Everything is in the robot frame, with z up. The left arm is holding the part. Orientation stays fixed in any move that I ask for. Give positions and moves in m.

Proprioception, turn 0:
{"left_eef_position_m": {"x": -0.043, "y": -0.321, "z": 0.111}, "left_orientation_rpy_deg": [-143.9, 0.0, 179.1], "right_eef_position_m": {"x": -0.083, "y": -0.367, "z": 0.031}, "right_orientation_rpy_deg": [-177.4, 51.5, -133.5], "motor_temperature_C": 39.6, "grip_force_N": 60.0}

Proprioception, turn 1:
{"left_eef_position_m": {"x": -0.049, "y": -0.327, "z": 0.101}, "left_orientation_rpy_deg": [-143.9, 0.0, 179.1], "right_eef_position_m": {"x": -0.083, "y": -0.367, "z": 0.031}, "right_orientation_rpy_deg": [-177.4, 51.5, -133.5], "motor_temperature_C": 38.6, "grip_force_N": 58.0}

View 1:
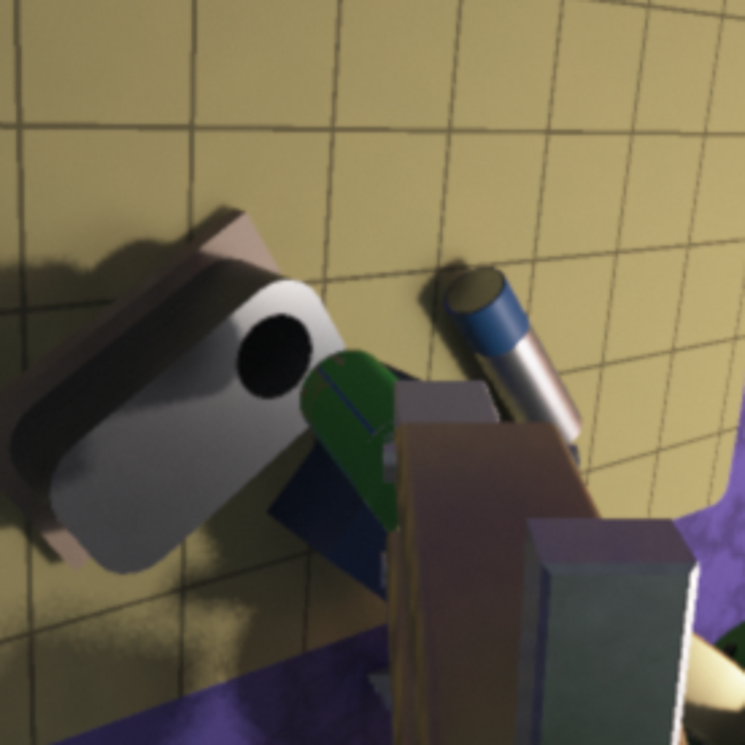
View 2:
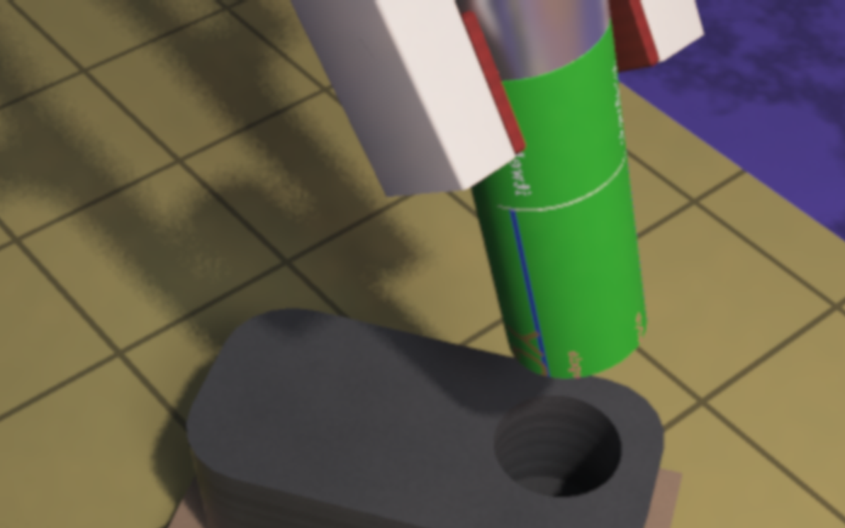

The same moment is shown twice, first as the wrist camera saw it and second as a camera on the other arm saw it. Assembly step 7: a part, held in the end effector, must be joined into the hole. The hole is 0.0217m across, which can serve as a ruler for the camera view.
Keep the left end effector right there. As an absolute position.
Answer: {"x": -0.049, "y": -0.327, "z": 0.101}

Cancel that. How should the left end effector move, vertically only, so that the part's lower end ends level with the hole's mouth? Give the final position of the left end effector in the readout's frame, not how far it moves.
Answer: {"x": -0.049, "y": -0.327, "z": 0.073}
